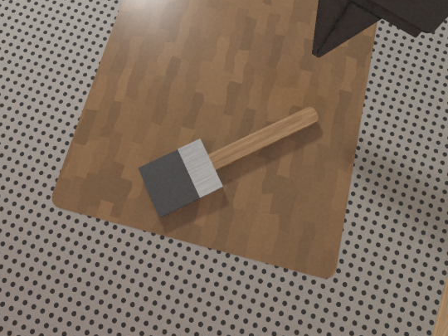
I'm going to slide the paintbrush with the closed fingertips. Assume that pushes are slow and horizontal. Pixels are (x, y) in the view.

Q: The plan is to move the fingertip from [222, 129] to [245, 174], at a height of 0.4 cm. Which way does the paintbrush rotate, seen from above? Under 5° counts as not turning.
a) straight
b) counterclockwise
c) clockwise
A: c
